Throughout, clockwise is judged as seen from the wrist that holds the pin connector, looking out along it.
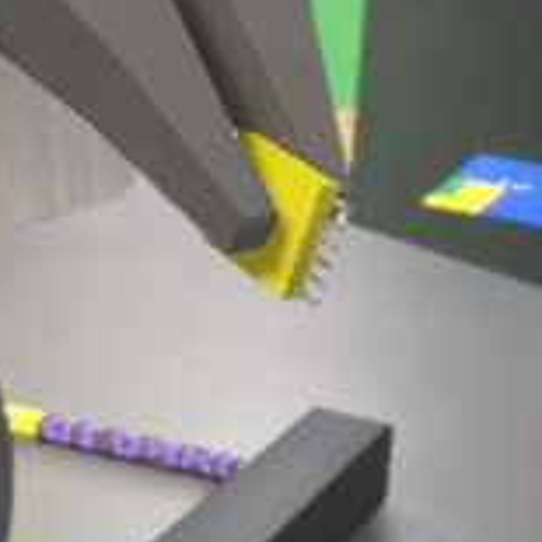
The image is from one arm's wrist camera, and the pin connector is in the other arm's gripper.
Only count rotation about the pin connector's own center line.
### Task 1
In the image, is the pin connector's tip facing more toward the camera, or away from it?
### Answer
Toward

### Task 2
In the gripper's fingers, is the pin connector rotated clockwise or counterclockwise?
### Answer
Counterclockwise

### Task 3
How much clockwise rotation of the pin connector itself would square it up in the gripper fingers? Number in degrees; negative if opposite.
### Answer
21
